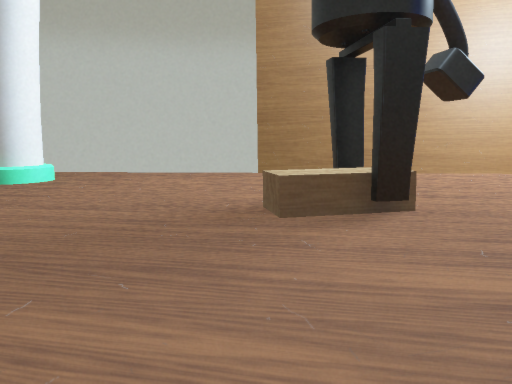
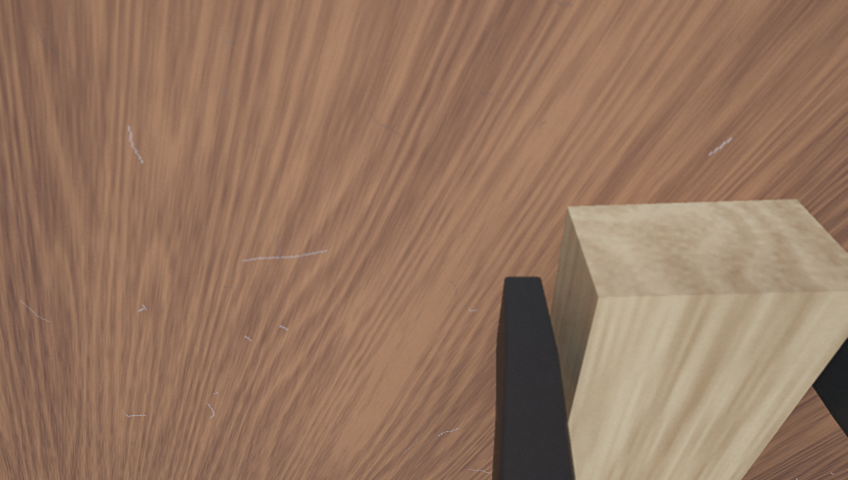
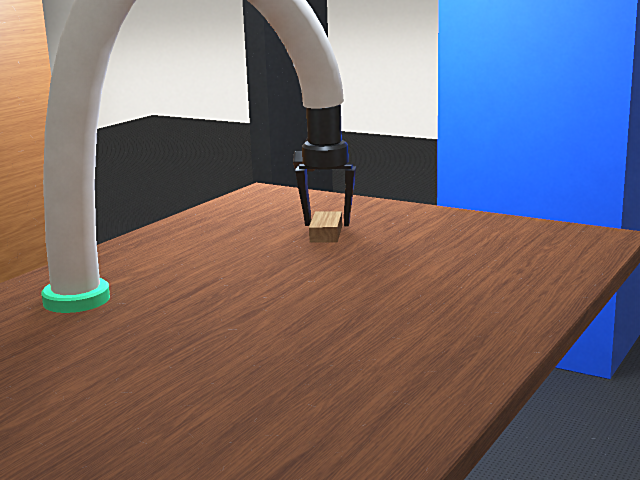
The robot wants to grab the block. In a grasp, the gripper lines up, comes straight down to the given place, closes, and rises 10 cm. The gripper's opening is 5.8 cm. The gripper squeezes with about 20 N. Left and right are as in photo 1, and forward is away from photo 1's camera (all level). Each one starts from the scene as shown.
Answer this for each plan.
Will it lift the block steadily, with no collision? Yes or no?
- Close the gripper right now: Yes
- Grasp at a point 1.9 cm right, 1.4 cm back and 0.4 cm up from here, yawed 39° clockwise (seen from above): No
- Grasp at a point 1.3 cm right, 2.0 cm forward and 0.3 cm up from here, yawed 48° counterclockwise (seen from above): No
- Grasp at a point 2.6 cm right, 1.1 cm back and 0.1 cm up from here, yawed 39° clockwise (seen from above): No
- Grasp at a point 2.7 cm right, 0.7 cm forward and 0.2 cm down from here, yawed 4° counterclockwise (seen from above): Yes
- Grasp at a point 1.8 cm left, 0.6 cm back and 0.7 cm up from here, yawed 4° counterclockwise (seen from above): Yes
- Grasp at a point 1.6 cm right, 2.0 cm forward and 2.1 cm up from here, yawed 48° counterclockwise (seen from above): No
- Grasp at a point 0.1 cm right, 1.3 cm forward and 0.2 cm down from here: No
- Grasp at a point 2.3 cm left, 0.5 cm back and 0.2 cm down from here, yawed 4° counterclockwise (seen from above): Yes
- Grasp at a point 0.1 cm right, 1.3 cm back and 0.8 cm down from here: No
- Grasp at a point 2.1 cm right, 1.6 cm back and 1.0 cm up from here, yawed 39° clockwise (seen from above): No
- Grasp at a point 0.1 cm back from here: Yes
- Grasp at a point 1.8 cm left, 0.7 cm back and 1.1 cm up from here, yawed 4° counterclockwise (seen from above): Yes
